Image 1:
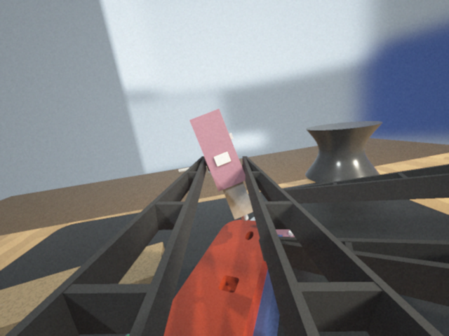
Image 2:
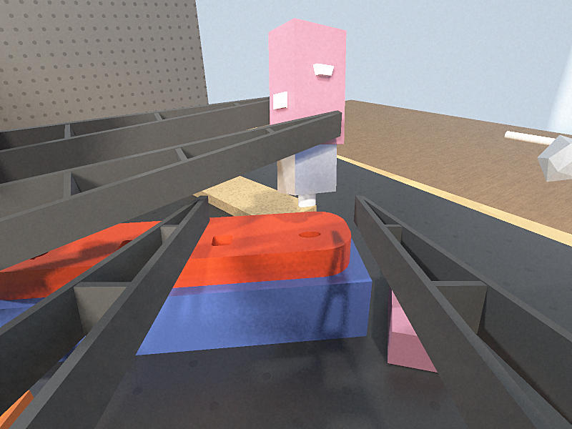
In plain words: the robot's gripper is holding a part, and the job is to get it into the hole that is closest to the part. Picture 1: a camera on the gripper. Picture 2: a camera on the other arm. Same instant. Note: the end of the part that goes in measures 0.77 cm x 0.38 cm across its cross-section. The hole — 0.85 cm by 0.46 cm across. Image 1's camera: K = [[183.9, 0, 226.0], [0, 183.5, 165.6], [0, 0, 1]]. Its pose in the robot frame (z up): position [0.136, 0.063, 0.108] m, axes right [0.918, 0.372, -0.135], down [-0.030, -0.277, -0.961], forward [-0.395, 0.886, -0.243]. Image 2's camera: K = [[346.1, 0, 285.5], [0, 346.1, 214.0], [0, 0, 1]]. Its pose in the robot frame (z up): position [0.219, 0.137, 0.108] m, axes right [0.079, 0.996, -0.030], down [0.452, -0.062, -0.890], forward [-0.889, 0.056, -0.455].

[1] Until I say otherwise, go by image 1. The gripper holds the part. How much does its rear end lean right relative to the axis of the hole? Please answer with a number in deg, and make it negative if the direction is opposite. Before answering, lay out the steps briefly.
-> Bottom at (245, 218)
50 mm back along its center line: (212, 136)
If it were straight, that would be at (234, 131)
The difference has a component of 23.4 px left
At about 1.88 px/mm, that's 23.4 / 1.88 = 12.4 mm
Its rear end leans asin(12.4 / 50) = 14° that way, so its bottom points right
Answer: -14

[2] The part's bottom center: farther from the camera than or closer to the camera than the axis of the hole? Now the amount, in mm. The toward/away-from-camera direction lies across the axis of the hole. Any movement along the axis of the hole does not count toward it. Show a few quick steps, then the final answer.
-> Image 1: bottom at (245, 218), hole at (249, 235)
Image 2: bottom at (306, 205), hole at (309, 234)
Let g be the gap along the axis, d the offset away from image 1's camera, and s the offset to the right in image 1
s ≈ -1.4 mm
In image 1 it looks 9.4 mm out along the axis: 0.82 g + 0.58 d = 9.4
In image 2 it looks -1.1 mm across the axis (right is positive): 0.88 d + 0.47 s = -1.1
Solving: g = 11.8 mm, d = -0.5 mm
Answer: 0.5 mm closer

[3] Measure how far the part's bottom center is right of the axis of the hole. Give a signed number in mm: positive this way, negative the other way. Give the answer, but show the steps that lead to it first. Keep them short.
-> Bottom at (245, 218), hole at (249, 235)
Gap along the axis ≈ 12.0 mm
Pushed straight in, it lands at (247, 236)
Its miss has a component of 2.3 px left
Scale that way ≈ 1.69 px/mm
Offset = 2.3 / 1.69 = 1.4 mm
Answer: -1.4

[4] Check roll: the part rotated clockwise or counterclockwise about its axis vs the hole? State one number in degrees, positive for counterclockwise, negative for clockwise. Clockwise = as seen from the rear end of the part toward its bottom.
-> 30

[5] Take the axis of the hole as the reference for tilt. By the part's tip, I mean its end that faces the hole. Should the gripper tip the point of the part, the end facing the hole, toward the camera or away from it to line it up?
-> Away from it

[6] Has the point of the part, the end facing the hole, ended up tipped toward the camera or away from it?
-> Toward the camera

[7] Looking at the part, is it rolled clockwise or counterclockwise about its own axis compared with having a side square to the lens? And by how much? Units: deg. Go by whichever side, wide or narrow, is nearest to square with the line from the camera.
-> Can't tell exactly from this view: somewhere between 20° clockwise and 9° counterclockwise. I'd look again from closer, or from another side.

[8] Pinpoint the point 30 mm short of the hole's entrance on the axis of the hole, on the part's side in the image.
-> (243, 188)

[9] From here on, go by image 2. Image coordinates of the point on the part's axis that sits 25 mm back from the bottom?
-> (307, 137)

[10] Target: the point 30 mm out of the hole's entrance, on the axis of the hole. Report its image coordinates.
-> (309, 160)

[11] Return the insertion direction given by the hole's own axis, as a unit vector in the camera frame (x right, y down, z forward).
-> [0.03, 0.89, 0.46]

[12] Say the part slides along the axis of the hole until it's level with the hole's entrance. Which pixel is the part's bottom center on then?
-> (307, 233)

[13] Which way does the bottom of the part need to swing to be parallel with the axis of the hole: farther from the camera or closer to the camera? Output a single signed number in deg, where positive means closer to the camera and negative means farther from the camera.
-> -16
